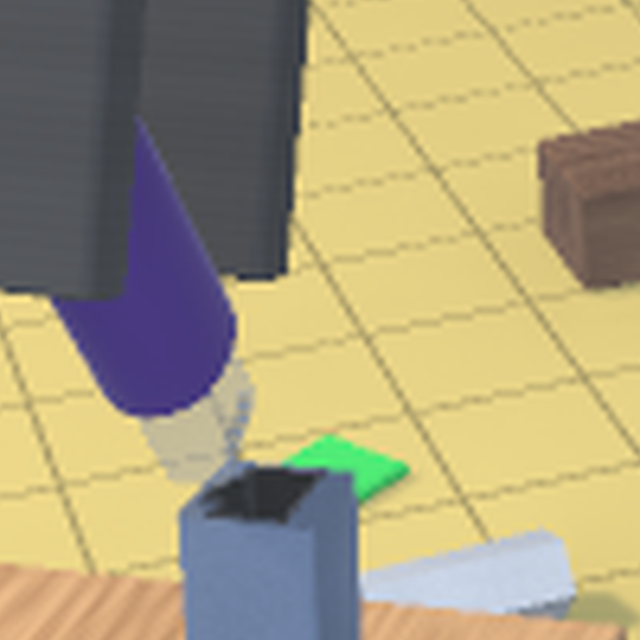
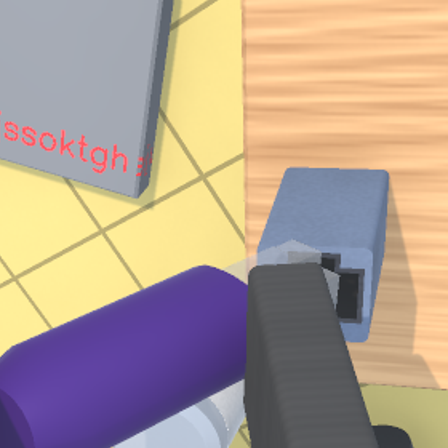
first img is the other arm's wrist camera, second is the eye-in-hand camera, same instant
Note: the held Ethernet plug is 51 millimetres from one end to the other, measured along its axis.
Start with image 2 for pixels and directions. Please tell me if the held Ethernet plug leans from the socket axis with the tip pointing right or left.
Right
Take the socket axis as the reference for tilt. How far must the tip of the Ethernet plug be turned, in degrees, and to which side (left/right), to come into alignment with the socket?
33 degrees, left
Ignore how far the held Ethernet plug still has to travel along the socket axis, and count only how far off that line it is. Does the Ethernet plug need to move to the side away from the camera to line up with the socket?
Yes
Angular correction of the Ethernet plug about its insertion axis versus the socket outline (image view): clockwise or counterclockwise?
counterclockwise
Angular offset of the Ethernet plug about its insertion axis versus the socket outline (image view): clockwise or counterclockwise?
clockwise
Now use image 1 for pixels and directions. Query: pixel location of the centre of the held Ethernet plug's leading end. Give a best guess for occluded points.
(215, 439)
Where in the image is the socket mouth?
(267, 494)
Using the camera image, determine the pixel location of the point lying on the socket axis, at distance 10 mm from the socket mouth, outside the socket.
(262, 405)
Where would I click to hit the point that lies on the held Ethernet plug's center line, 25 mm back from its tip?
(137, 293)
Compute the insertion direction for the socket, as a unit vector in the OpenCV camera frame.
[0.07, 0.87, 0.50]
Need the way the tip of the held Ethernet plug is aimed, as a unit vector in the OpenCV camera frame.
[0.33, 0.47, 0.82]
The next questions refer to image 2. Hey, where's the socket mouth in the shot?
(313, 293)
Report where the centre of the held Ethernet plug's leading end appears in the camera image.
(304, 281)
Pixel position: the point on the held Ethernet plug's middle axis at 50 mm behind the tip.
(10, 422)
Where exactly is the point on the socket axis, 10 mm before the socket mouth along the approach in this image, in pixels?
(302, 331)
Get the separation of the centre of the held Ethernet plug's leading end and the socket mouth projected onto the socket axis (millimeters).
6.0 mm
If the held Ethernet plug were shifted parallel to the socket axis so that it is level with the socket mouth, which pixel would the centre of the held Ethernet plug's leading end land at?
(310, 260)
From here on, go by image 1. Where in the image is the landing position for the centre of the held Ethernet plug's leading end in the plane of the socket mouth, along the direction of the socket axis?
(218, 491)
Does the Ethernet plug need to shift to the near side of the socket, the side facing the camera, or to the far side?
near
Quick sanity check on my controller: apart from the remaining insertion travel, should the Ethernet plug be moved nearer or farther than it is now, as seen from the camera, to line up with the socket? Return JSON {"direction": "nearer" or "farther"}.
{"direction": "nearer"}
